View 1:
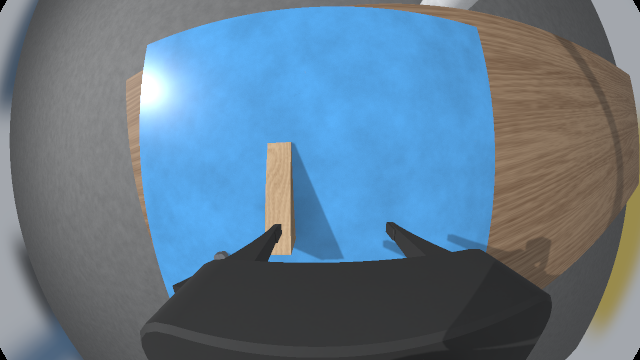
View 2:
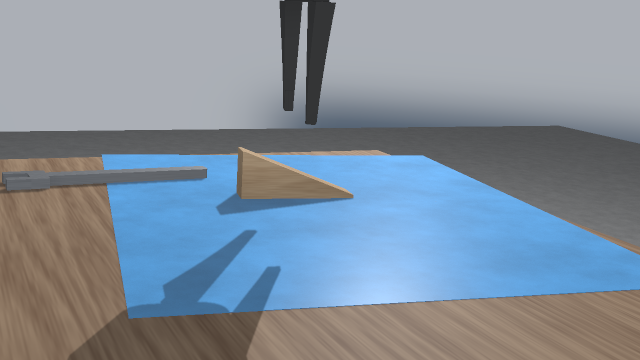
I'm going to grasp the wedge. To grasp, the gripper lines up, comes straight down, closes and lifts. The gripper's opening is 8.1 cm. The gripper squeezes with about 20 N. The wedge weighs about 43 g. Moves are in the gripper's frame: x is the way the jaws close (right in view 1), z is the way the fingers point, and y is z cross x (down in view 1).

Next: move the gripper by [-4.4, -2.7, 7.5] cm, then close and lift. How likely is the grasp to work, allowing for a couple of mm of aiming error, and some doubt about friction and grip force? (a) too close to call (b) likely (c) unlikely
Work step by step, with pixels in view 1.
Open fingertips: [253, 182] and [326, 181]
Their height above the table: 1.0 cm
Way in: clear.
The fingers overlap it by 1.2 cm from their tips.
Width at the pads: 2.7 cm
Once gripped, the pads press on it about 5° from head-on.
Weight: about 43 g
Center of mass: [280, 209], 2.9 cm horizontally from the middle of where it's gripped
The pads can hold that.
Answer: b

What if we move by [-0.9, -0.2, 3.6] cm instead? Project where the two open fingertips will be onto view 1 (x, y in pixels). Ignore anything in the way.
[278, 214] and [365, 213]

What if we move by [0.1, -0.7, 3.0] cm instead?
[288, 210] and [378, 208]

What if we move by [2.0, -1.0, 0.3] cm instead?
[308, 215] and [409, 212]

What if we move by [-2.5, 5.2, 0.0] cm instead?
[257, 283] and [352, 284]
